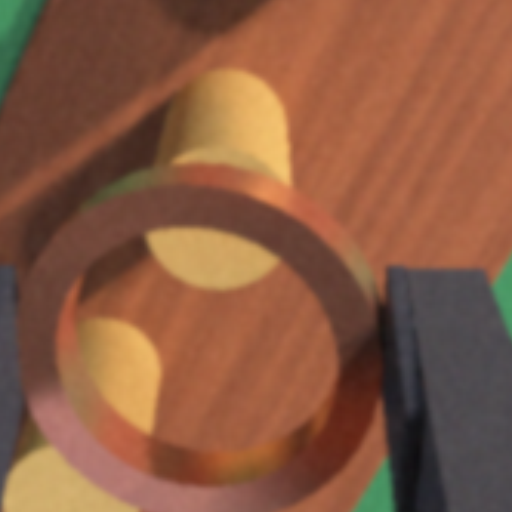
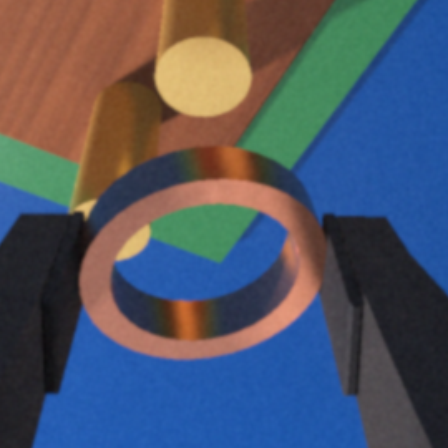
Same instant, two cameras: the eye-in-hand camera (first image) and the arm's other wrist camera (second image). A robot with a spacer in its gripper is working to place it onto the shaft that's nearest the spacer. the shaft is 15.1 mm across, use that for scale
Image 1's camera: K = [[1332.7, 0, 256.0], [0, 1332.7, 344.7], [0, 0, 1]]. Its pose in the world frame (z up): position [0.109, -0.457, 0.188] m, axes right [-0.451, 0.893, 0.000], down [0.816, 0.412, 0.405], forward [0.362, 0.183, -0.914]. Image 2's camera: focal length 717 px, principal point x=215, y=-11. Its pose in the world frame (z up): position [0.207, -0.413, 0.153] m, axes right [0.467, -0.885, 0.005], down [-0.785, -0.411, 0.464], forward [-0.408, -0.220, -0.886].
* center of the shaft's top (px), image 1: x=218, y=219
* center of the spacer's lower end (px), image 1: x=208, y=332
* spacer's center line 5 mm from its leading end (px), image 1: x=196, y=359
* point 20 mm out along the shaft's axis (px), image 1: x=212, y=292
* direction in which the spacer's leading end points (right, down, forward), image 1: [0.14, -0.41, 0.90]
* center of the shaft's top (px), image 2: x=203, y=78
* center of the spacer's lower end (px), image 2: x=200, y=237
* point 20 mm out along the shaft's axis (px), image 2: x=201, y=164
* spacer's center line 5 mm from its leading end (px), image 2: x=205, y=271
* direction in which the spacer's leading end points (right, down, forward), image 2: [-0.14, -0.45, 0.88]
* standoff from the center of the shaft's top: 31.6 mm
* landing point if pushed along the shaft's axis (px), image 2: x=203, y=84
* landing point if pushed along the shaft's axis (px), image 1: x=218, y=208
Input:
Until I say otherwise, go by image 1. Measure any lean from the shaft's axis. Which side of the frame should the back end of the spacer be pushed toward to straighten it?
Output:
Right
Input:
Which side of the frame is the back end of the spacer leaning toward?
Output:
Left
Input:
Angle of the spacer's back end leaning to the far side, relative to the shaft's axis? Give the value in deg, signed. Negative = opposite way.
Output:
1
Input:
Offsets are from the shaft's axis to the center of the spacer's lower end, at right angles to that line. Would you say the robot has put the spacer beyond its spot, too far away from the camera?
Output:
No
